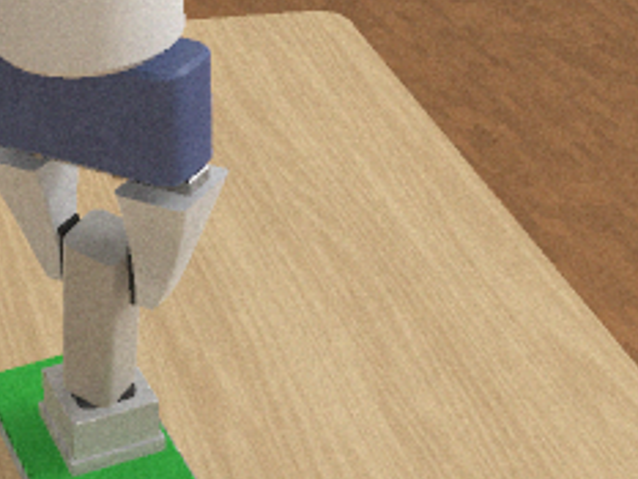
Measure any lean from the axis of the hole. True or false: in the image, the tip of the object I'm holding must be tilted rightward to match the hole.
True

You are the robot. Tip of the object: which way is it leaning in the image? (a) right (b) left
b

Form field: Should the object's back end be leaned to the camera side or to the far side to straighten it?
The back end should be leaned 8° to the far side.

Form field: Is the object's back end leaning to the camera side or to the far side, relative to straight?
The back end leans 8° to the camera side.

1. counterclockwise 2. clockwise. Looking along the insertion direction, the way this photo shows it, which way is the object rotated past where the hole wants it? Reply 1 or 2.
1

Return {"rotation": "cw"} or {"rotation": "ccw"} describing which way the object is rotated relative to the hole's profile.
{"rotation": "ccw"}

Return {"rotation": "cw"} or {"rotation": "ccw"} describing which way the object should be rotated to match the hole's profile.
{"rotation": "cw"}
